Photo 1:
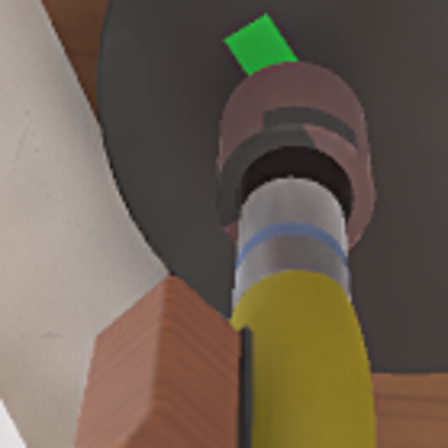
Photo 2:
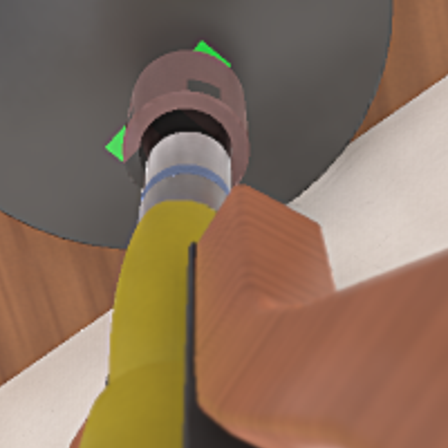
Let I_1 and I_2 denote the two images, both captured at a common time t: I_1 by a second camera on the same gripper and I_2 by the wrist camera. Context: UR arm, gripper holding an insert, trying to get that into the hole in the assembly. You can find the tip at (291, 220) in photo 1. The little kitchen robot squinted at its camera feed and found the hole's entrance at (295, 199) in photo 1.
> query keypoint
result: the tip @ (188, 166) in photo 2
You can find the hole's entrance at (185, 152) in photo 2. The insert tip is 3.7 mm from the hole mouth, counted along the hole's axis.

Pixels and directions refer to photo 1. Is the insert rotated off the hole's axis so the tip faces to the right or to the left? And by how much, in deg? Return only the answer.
0 deg
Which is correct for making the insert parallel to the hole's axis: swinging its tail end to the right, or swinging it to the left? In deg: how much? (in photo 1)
0 deg
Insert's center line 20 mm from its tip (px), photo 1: (292, 330)
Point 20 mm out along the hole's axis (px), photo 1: (298, 304)
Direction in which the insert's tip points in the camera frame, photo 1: [0.05, -0.40, 0.92]
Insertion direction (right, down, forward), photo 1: [0.04, -0.41, 0.91]
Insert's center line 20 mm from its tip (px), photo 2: (184, 250)
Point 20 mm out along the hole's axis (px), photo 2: (182, 229)
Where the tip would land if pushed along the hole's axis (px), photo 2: (189, 154)
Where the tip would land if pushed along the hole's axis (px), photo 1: (291, 202)
